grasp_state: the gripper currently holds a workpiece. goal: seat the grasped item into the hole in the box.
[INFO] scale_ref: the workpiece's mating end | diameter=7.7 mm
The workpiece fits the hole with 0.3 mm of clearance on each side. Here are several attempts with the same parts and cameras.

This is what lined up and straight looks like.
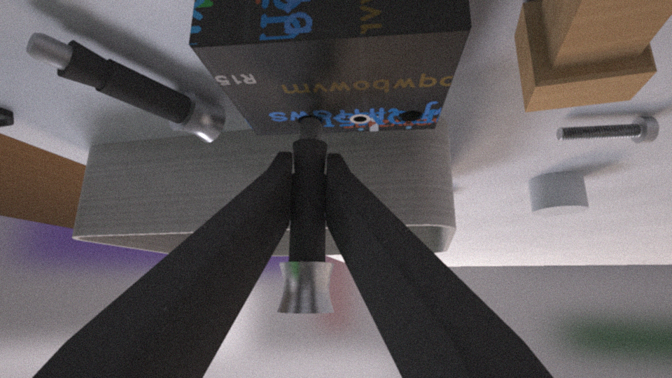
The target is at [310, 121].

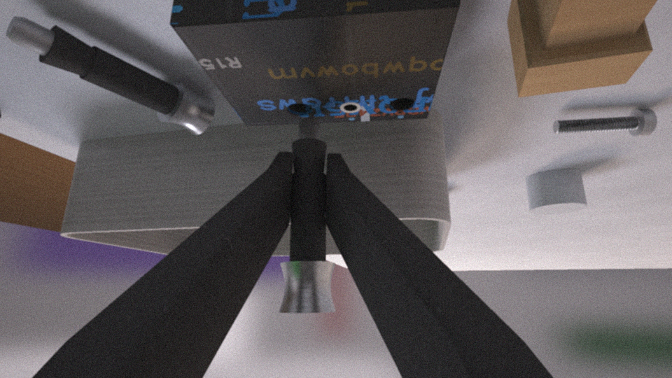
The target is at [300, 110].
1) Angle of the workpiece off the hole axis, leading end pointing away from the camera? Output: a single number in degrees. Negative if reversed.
0
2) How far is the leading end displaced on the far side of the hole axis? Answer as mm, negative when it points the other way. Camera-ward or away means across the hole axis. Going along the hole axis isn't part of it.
3.6

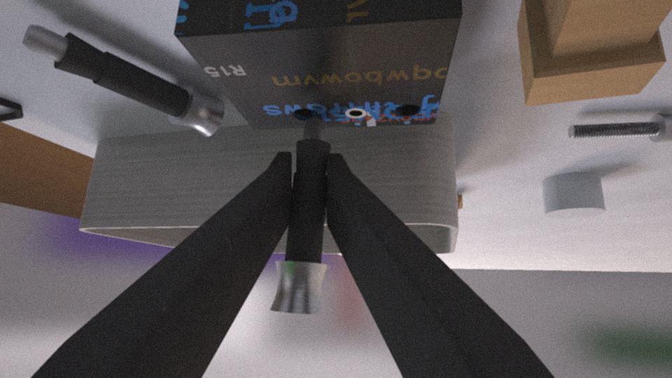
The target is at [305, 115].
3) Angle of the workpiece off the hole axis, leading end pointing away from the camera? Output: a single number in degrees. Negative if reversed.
0
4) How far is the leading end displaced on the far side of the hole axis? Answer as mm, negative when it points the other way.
2.3

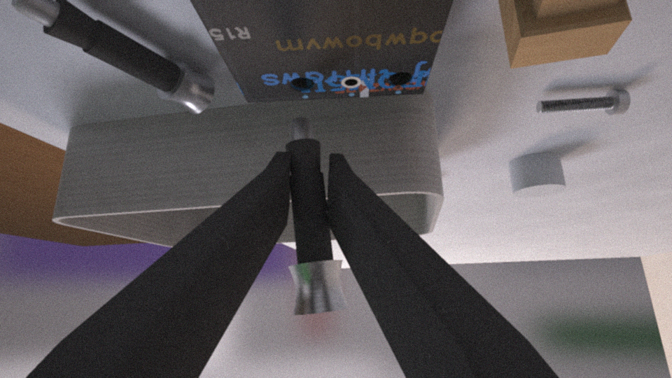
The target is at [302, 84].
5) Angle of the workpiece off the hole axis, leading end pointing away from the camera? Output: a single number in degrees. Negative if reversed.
-2
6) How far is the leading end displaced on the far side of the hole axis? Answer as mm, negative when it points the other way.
1.7

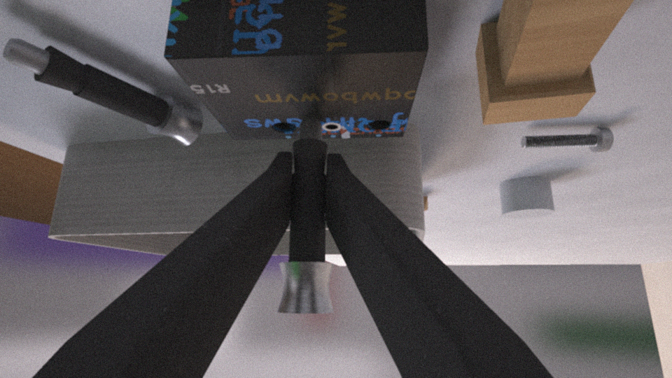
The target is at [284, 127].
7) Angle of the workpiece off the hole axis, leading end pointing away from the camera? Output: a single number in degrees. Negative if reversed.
0
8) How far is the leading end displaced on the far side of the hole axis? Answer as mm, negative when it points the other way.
-6.7

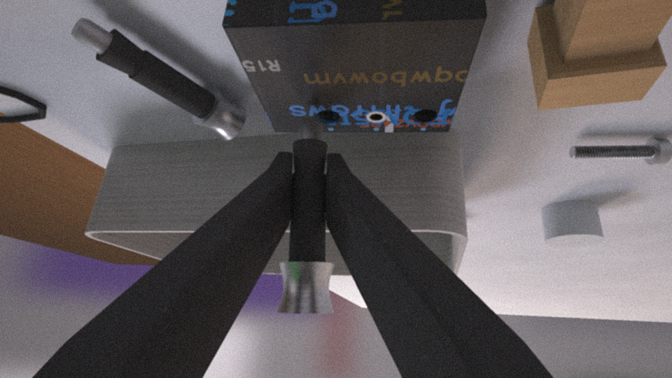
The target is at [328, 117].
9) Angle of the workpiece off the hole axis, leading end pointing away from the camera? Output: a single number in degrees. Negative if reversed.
-6
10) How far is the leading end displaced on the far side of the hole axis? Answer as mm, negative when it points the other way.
-3.0

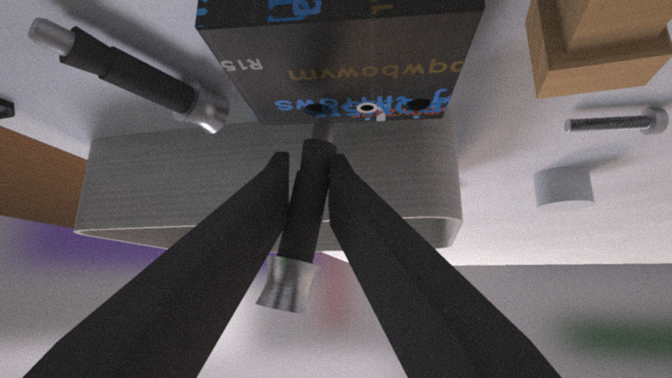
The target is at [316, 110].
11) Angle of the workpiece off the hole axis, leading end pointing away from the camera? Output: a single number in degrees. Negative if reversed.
1
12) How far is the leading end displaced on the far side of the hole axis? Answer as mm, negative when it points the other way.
3.2

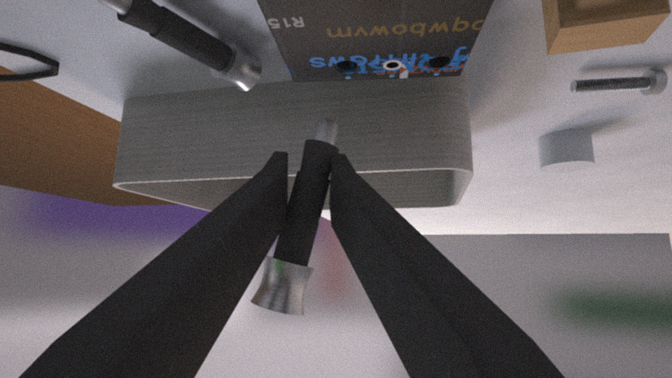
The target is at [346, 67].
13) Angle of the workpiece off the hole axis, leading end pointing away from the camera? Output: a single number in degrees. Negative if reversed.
0
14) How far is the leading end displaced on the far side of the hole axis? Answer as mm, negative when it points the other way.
-7.4
